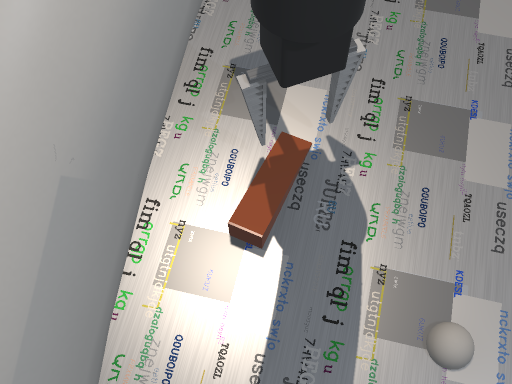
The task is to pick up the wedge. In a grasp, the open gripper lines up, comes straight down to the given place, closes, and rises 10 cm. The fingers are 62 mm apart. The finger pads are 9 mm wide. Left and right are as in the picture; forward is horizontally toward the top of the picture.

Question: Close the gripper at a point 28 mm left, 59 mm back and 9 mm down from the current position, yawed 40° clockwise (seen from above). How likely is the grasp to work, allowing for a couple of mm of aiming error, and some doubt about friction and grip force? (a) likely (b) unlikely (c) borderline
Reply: a
